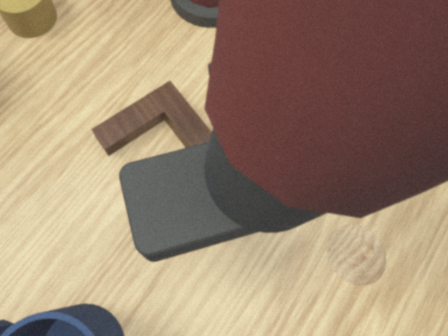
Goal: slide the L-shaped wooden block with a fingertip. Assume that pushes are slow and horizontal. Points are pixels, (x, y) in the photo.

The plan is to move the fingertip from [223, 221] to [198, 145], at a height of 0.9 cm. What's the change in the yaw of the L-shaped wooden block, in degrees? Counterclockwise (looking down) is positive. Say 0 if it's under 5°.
14
